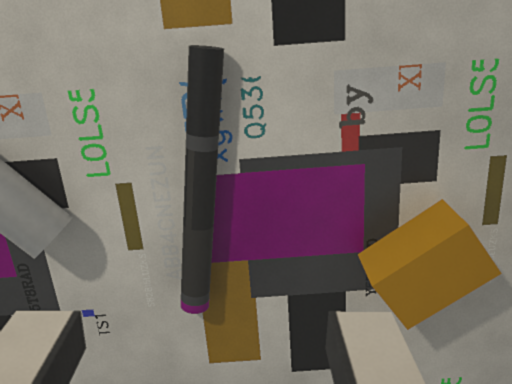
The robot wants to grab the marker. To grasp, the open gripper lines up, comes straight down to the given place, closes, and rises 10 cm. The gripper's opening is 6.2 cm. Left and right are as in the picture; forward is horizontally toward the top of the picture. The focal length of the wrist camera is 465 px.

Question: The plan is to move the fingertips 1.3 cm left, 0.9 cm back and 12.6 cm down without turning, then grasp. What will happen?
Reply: It's held firmly, and lifts cleanly.

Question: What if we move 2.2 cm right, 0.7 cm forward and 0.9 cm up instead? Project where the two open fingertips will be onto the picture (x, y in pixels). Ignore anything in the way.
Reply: [163, 327] and [428, 327]

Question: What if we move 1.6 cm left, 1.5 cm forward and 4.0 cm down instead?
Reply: [68, 212] and [260, 213]

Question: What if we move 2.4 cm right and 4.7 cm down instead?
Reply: [198, 242] and [374, 243]

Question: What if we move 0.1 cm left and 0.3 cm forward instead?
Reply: [77, 320] and [322, 321]
